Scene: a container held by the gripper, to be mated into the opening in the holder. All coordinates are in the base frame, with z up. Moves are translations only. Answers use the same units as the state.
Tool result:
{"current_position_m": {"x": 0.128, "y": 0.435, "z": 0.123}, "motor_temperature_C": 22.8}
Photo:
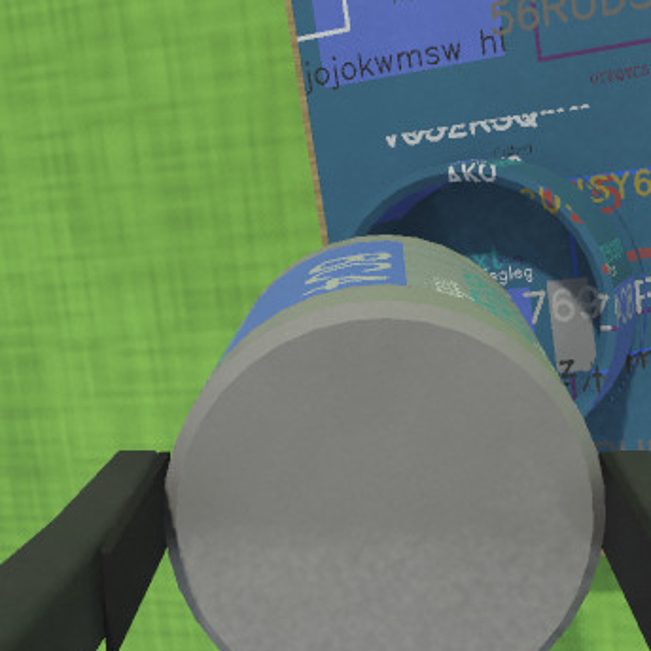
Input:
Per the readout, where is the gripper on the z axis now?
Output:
0.123
